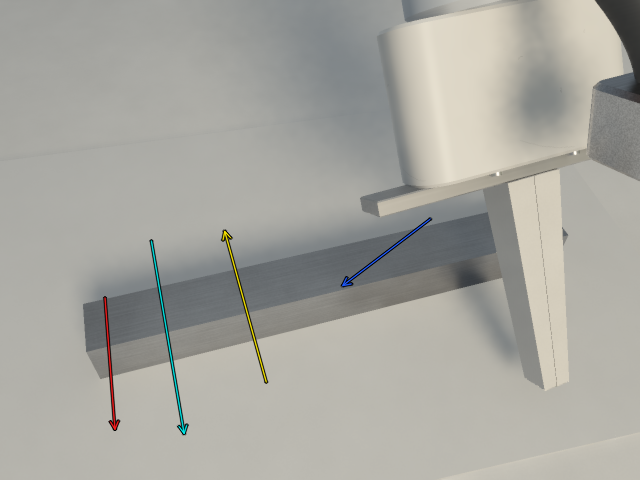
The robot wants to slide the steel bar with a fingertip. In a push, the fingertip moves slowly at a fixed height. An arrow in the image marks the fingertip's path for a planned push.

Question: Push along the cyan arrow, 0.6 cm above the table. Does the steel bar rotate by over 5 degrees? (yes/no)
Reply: yes
